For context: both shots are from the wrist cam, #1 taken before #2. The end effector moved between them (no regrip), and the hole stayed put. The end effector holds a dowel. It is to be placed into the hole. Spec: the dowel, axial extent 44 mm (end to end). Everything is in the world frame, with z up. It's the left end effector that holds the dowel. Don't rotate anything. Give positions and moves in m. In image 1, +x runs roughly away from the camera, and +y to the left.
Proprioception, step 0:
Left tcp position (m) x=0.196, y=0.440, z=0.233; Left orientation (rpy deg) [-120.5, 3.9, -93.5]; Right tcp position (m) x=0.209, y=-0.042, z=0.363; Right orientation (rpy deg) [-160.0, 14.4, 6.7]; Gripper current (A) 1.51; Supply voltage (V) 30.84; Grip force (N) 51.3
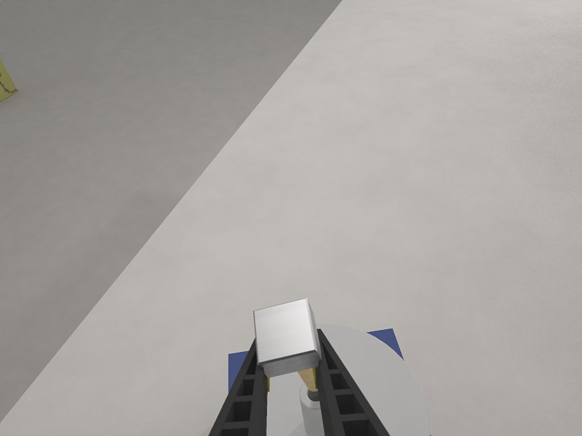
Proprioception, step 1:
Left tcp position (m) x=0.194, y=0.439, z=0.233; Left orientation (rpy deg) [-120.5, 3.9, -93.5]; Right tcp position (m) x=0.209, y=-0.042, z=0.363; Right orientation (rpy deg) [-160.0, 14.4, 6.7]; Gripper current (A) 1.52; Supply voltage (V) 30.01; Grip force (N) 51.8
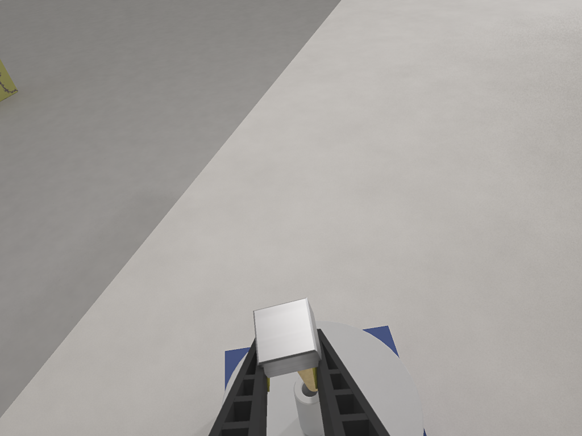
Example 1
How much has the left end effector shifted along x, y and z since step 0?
x=-0.002, y=-0.001, z=0.000

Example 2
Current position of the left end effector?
x=0.194, y=0.439, z=0.233
